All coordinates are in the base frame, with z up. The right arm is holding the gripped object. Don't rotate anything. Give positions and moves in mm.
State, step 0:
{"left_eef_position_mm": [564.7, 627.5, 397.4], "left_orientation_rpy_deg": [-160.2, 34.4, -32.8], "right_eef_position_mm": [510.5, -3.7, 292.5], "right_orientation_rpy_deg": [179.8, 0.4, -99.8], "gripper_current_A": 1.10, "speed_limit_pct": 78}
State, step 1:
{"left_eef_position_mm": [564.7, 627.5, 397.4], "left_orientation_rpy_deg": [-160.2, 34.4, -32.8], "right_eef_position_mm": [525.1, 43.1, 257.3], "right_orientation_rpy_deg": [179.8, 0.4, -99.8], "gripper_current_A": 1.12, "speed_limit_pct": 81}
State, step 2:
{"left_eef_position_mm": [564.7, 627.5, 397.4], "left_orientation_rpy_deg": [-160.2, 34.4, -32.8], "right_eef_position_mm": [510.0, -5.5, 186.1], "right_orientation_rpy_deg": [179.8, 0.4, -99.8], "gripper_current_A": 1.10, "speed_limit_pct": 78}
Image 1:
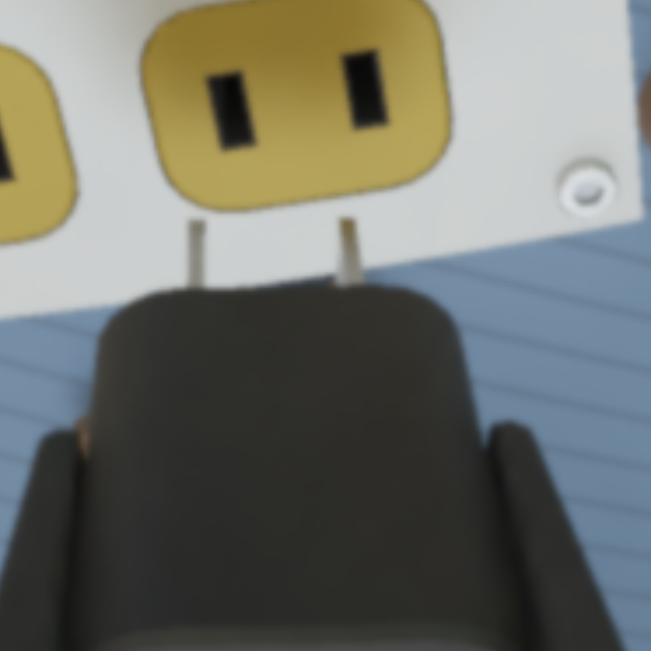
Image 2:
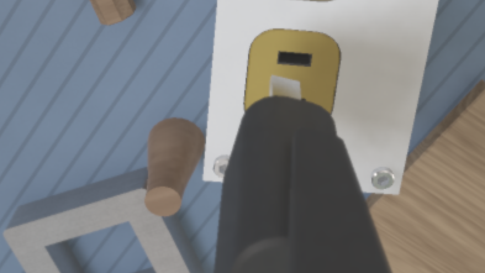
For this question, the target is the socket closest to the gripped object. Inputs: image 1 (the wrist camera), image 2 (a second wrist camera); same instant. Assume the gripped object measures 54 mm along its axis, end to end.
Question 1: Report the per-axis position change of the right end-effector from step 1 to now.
[-15.1, -48.6, -71.2]

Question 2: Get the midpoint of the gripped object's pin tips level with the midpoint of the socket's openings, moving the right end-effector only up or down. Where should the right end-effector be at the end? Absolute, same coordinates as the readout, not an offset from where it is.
[510.0, -5.5, 169.3]
